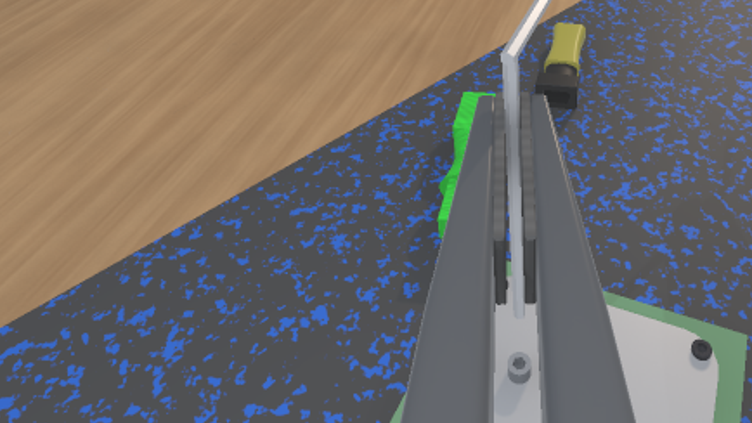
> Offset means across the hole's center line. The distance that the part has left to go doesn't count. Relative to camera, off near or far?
Near
